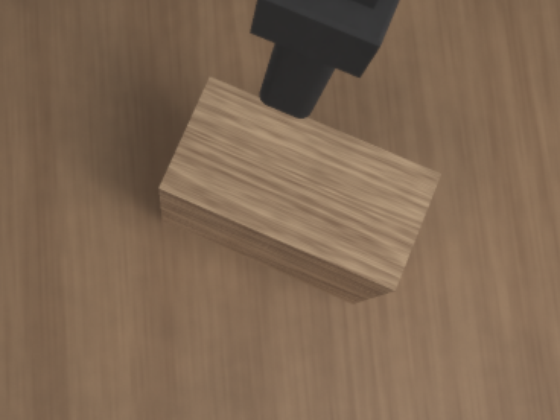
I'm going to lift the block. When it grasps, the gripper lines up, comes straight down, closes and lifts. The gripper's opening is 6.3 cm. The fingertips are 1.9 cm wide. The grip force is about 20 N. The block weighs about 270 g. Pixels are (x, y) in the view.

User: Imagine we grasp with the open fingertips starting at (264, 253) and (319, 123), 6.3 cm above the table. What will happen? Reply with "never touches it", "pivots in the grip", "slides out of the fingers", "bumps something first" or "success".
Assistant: success
